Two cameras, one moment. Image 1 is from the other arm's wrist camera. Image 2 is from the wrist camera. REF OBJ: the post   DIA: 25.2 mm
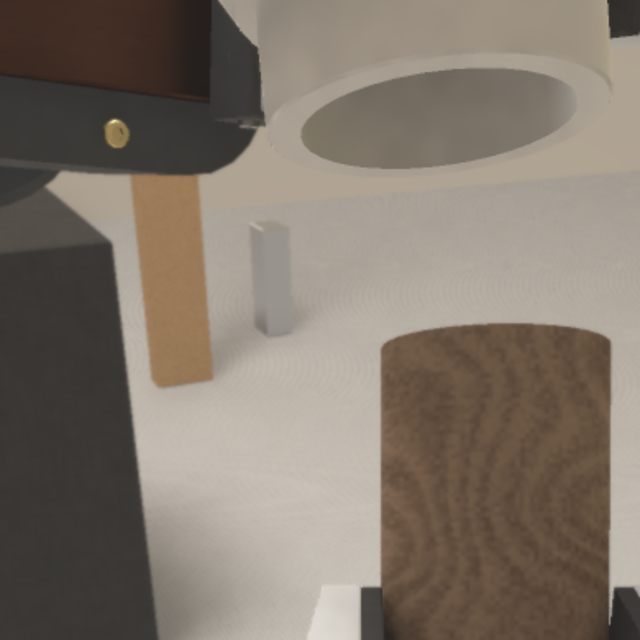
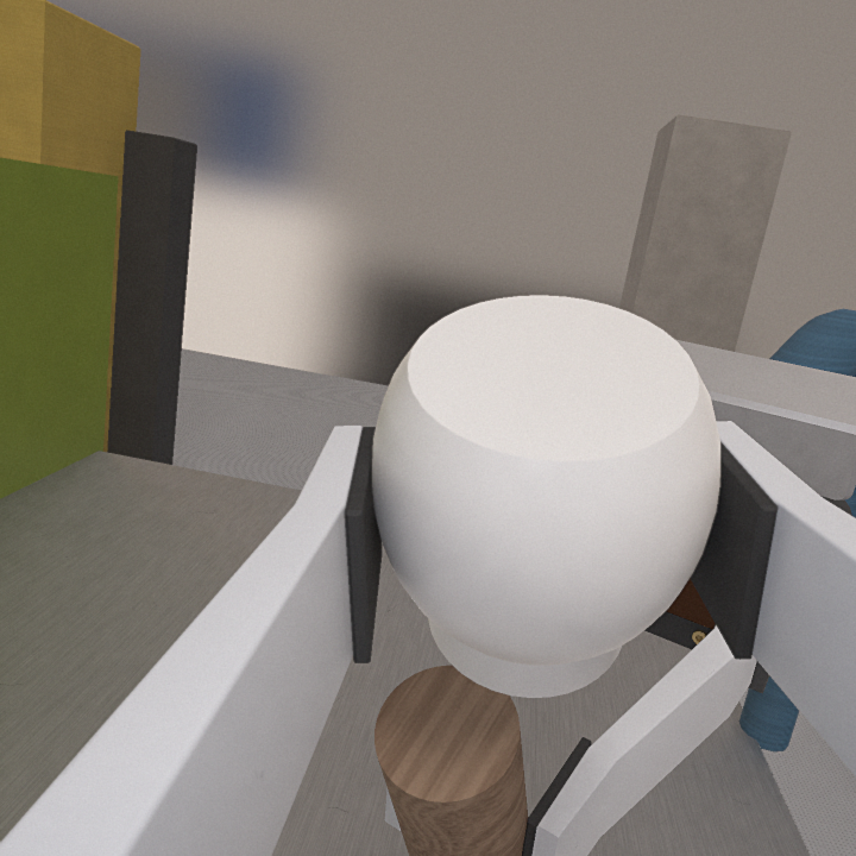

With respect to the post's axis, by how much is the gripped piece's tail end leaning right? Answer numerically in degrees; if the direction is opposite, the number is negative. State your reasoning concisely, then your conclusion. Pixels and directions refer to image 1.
Leading end at (438, 124)
10 mm back along its center line: (429, 15)
If it were straight, that would be at (438, 17)
The difference has a component of 9.1 px left
At about 10.65 px/mm, that's 9.1 / 10.65 = 0.9 mm
Its tail end leans asin(0.9 / 10) = 5° that way, so its leading end points right
So: -5
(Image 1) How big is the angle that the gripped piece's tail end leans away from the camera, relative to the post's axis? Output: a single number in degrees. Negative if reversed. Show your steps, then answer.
Leading end at (438, 124)
10 mm back along its center line: (429, 15)
If it were straight, that would be at (438, 17)
The difference has a component of 3.6 px toward the camera
At about 5.38 px/mm, that's 3.6 / 5.38 = 0.7 mm
Its tail end leans asin(0.7 / 10) = 4° that way, so its leading end points away from the camera
So: -4
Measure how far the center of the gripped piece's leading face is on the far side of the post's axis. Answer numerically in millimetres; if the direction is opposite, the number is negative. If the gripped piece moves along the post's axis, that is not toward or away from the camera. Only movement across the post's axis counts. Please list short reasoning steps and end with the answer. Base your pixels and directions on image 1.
Image 1: leading end at (438, 124), post at (494, 348)
Image 2: leading end at (525, 610), post at (446, 728)
Let g be the gap along the axis, d the offset away from image 1's camera, and s the offset to the right in image 1
s ≈ -5.8 mm
In image 1 it looks 20.8 mm out along the axis: 0.98 g - 0.19 d = 20.8
In image 2 it looks 16.7 mm across the axis (right is positive): -0.75 d - 0.66 s = 16.7
Solving: g = 17.9 mm, d = -17.2 mm
So: -17.2
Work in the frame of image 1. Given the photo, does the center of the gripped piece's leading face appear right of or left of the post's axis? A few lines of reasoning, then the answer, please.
Leading end at (438, 124), post at (494, 348)
Gap along the axis ≈ 17.8 mm
Pushed straight on, it lands at (437, 313)
Its miss has a component of 56.6 px left
Scale that way ≈ 9.77 px/mm
Offset = 56.6 / 9.77 = 5.8 mm
So: Left
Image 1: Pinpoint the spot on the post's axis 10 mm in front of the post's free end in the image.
(494, 257)
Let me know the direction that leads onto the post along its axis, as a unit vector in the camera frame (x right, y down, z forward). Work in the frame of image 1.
[0.00, 1.00, 0.03]
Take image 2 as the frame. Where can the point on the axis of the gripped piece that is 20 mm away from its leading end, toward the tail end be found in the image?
(534, 526)
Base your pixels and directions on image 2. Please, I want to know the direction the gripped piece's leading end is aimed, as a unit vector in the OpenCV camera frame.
[0.01, 0.78, 0.63]
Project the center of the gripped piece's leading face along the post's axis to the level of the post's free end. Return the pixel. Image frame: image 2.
(529, 672)
